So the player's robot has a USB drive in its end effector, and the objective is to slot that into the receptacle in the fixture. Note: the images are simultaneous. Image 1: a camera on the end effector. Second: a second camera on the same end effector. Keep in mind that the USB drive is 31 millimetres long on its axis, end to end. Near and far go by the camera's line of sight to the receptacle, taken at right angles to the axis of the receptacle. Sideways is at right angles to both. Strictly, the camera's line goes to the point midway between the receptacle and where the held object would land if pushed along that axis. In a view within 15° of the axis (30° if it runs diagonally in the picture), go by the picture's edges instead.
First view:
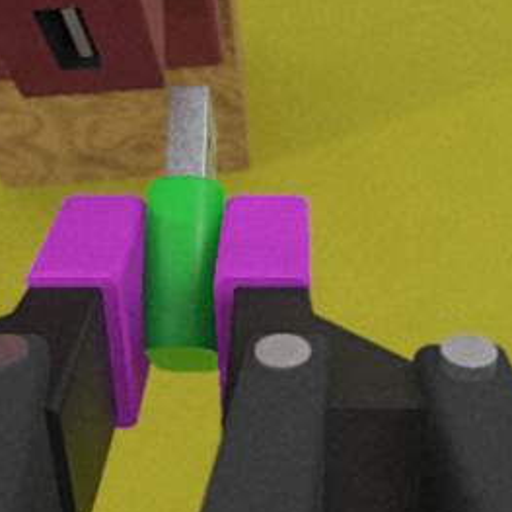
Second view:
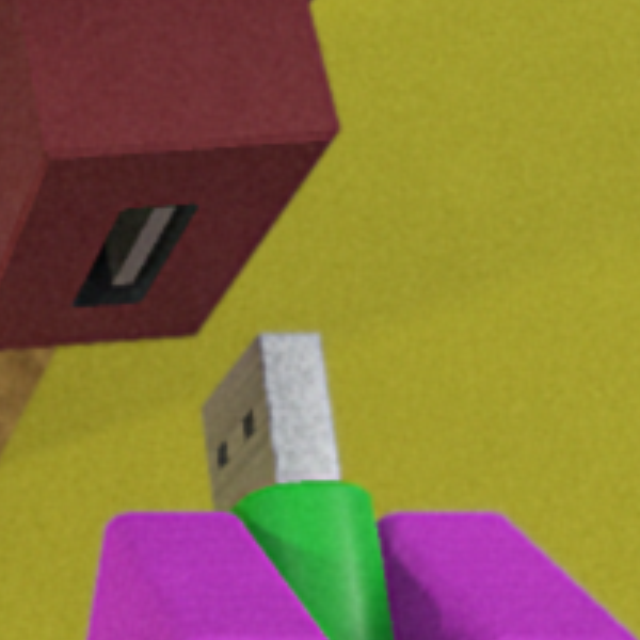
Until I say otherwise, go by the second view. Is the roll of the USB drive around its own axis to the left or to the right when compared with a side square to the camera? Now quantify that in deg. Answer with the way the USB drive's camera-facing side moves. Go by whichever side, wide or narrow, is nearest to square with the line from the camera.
23.6° right

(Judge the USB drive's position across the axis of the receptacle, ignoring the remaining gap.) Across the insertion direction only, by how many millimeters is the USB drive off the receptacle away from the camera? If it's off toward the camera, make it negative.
+15.8 mm

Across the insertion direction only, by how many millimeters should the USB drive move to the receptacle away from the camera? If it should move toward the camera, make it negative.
-15.8 mm

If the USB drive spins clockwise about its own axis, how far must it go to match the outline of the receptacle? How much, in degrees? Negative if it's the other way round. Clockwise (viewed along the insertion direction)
0.0
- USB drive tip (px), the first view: [194, 108]
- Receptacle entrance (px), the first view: [69, 40]
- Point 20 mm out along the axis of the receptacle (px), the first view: [70, 210]
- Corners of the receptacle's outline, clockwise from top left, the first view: [30, 10], [79, 6], [104, 68], [60, 71]
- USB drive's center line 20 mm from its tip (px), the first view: [188, 266]
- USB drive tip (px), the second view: [256, 370]
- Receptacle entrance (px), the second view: [131, 258]
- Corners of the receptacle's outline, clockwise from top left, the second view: [121, 208], [201, 203], [140, 303], [69, 308]
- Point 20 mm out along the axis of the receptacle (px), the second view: [186, 537]
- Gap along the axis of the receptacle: 3.2 mm
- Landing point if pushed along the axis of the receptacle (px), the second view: [248, 331]
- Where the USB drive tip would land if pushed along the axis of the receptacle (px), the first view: [193, 85]

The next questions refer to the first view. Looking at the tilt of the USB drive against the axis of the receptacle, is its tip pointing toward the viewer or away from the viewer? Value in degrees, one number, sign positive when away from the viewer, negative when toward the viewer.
-0.8

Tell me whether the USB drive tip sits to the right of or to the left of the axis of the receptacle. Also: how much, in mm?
14.0 mm right
